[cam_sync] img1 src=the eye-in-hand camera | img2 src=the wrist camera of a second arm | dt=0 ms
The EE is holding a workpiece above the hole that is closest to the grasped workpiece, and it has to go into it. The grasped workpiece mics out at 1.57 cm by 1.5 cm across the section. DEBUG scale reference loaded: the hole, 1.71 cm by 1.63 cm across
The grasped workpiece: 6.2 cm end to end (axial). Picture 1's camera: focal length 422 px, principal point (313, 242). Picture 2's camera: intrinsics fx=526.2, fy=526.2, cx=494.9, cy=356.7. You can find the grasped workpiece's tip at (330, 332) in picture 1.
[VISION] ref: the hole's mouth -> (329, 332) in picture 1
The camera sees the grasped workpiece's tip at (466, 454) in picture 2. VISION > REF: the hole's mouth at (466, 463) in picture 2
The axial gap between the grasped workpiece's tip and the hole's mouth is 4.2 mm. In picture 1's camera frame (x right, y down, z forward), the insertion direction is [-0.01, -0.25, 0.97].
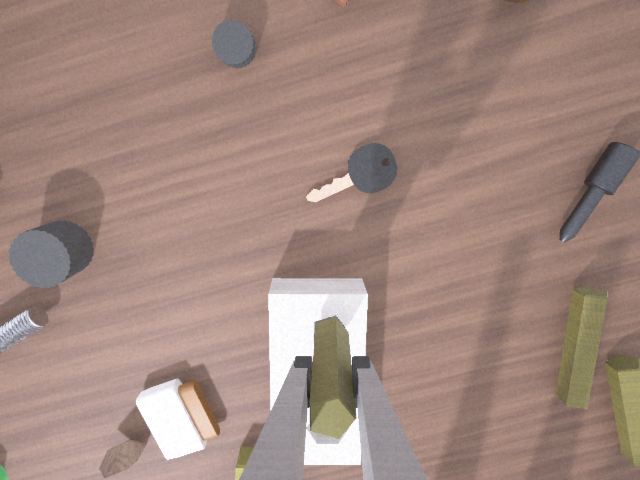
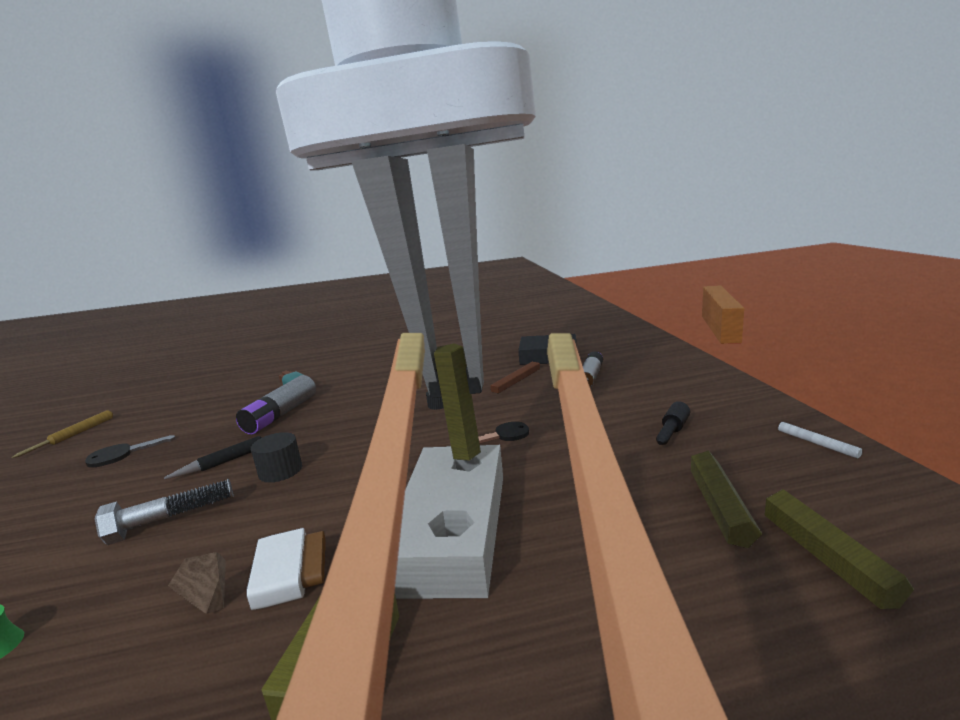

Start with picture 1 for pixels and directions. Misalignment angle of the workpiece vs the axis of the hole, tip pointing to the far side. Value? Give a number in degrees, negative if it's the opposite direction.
1

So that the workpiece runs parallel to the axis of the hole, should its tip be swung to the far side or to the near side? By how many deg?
Near side, 1°

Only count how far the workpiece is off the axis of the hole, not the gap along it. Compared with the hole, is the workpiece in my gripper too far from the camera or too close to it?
It's too close to the camera.

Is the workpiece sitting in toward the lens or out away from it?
in

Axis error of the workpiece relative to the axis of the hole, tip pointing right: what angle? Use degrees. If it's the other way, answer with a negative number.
3
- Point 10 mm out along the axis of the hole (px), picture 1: (330, 342)
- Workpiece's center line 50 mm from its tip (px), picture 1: (330, 396)
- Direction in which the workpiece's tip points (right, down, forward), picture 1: [0.04, -0.23, 0.97]
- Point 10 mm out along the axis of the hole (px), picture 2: (464, 447)
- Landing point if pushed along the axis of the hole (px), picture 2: (467, 461)
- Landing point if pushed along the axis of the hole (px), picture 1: (330, 328)
